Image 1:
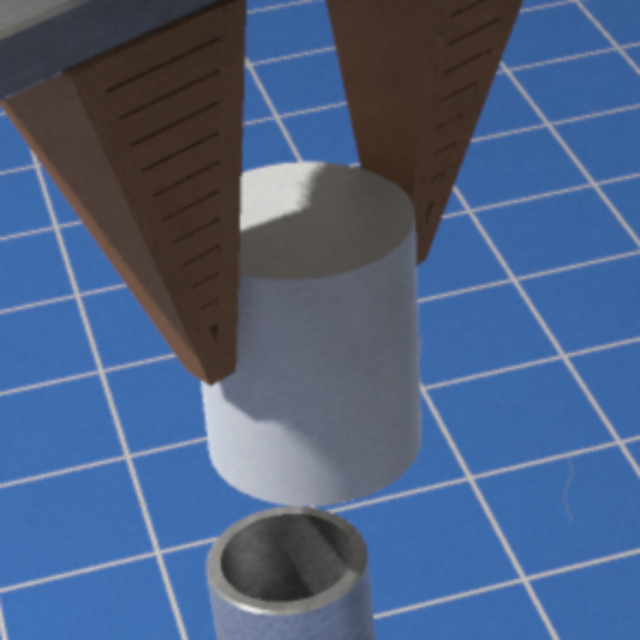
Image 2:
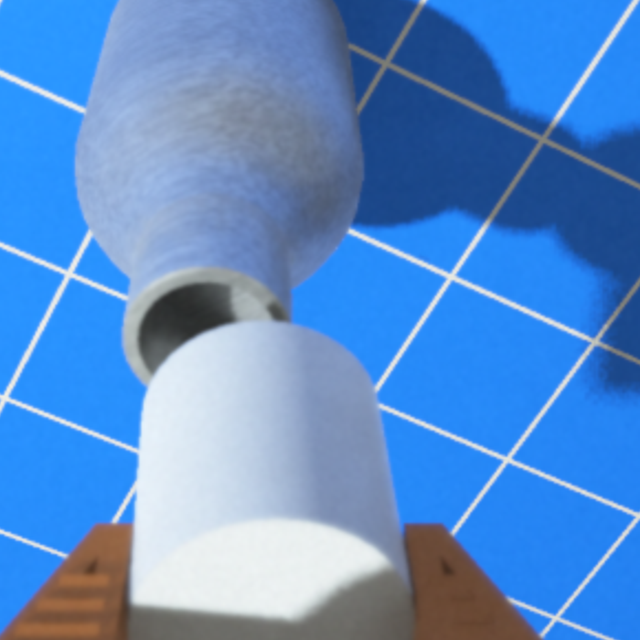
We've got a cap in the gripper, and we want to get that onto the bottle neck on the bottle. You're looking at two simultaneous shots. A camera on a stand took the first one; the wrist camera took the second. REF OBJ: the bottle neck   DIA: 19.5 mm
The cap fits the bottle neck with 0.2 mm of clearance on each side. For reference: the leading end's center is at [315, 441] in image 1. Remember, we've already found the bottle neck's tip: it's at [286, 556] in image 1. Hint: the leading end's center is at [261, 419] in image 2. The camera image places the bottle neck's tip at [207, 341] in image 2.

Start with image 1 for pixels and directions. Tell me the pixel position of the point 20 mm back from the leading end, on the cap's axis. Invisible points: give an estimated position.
[305, 297]
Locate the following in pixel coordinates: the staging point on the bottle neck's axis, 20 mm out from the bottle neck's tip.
[269, 425]
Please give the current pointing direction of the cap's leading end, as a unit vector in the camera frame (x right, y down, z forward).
[0.05, 0.80, 0.60]
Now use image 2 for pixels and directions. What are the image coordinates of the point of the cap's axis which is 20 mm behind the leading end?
[267, 550]
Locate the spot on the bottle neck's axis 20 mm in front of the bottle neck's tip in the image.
[200, 452]
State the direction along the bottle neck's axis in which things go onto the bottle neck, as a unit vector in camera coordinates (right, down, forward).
[0.00, -0.48, 0.88]
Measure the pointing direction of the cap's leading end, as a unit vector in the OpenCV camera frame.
[-0.04, -0.48, 0.88]
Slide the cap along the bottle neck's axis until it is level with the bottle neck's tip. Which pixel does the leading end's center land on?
[261, 343]
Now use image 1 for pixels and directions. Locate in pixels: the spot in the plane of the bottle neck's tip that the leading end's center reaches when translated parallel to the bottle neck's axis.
[325, 532]
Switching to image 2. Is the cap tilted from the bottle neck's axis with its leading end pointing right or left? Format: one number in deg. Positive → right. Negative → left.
-2
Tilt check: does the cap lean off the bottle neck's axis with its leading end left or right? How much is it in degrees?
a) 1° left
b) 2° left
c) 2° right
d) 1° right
b
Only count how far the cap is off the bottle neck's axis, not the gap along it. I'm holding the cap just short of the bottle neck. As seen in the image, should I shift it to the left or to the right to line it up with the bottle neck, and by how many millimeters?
To the left, 6 mm
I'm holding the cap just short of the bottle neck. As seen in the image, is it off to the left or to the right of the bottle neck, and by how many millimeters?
To the right, 6 mm
